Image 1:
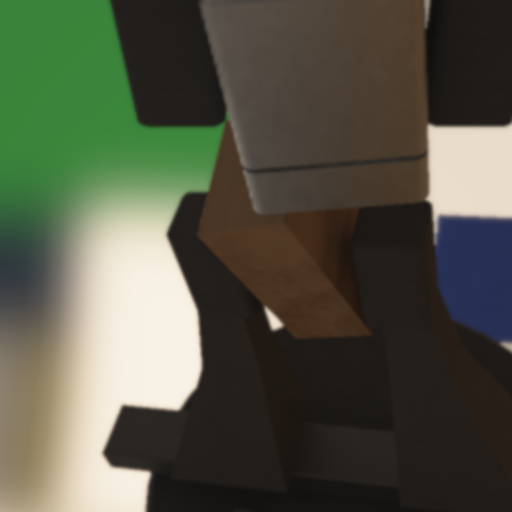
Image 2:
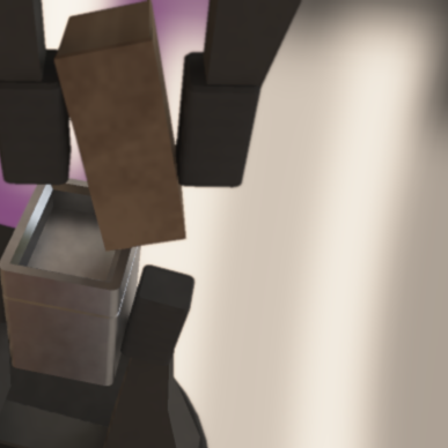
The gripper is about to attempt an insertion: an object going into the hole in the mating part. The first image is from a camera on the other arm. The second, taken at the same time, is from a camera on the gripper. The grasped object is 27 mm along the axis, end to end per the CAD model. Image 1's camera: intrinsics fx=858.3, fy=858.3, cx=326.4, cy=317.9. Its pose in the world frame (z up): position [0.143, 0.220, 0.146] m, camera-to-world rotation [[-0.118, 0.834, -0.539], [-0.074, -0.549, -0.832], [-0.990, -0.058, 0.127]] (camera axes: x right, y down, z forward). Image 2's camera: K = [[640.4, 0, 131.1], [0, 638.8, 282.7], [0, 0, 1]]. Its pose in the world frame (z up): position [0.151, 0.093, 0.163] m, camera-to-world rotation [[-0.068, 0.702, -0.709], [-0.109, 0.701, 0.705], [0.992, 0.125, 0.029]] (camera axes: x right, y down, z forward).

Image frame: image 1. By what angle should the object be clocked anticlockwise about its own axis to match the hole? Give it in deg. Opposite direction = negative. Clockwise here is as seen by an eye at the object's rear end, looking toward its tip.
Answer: -11
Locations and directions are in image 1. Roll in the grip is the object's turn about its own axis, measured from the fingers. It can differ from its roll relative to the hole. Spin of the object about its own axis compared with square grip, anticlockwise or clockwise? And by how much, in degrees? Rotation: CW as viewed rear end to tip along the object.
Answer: 1° clockwise
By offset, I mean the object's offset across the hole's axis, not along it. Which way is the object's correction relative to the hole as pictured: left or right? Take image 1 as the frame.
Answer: Right
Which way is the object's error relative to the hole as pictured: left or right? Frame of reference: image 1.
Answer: Left
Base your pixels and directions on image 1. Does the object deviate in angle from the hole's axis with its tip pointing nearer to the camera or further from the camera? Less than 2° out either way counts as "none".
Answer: nearer
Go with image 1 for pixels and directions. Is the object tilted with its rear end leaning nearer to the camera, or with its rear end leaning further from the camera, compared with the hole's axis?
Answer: further
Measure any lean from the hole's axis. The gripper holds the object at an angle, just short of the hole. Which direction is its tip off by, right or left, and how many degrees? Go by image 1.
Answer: Left, 17 degrees
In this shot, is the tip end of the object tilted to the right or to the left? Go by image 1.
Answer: It's tilted to the left.
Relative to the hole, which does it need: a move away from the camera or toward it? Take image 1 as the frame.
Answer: toward
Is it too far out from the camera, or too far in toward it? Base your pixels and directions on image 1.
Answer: Too far out from the camera, 2 mm.
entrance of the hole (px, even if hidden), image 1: (339, 130)
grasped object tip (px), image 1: (253, 168)
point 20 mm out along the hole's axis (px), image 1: (355, 252)
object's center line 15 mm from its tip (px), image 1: (307, 239)
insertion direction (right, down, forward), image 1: [-0.11, -0.58, -0.80]
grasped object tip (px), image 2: (146, 215)
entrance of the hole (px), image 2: (77, 227)
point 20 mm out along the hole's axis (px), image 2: (77, 111)
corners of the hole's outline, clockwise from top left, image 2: (52, 184), (130, 198), (105, 276), (17, 260)
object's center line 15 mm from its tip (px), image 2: (125, 118)
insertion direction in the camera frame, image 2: [-0.06, 0.68, 0.73]
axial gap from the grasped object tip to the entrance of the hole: 5 mm
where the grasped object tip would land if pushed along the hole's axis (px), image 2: (143, 238)
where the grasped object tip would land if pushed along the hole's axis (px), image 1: (245, 137)
